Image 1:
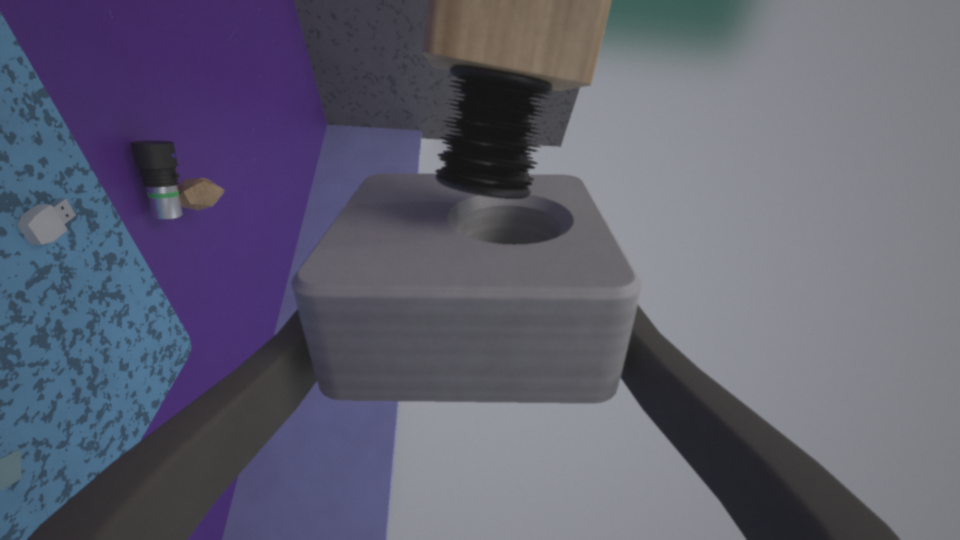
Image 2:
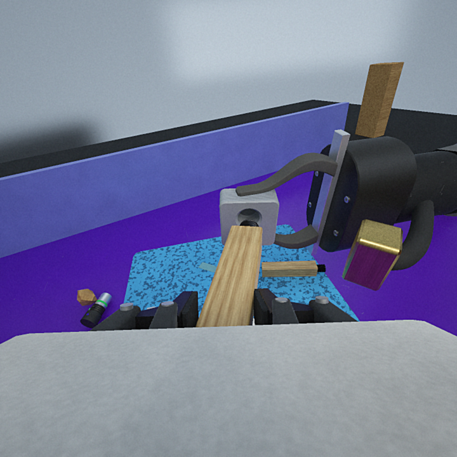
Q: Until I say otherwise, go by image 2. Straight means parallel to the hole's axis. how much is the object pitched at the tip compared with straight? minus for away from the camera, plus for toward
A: -11°
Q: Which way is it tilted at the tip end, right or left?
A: right
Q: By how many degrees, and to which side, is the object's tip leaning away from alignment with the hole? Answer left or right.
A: 10 degrees, right
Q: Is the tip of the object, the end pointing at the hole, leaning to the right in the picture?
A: Yes
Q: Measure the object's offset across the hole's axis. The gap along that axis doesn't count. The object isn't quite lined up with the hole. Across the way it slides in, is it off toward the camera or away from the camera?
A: away
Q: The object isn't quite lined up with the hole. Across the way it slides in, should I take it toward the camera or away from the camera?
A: toward
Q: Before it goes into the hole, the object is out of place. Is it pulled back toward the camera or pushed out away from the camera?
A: Pushed out
